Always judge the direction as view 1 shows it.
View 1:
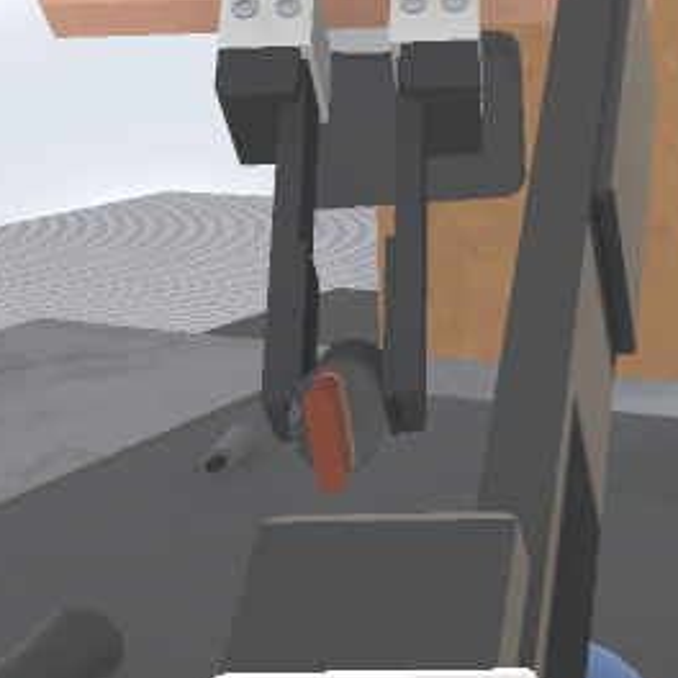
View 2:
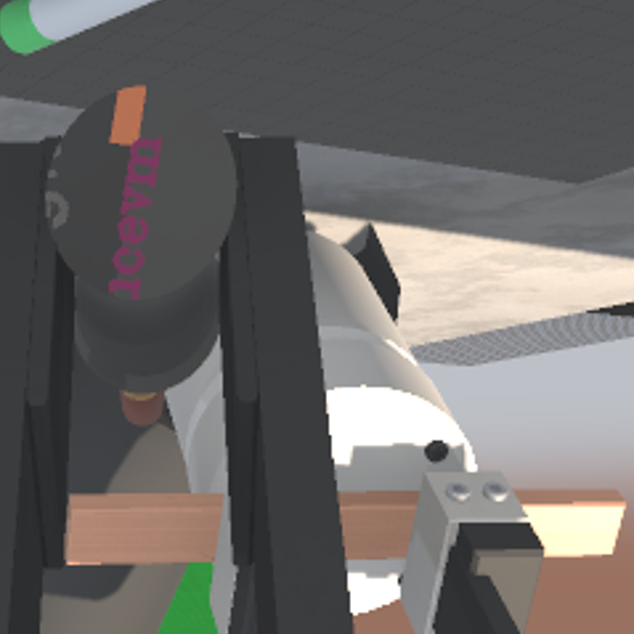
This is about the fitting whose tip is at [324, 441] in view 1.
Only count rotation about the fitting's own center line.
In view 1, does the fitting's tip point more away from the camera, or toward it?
toward
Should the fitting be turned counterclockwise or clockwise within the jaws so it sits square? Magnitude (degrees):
clockwise, 9°
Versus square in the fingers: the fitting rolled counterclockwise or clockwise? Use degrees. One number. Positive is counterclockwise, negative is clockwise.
9
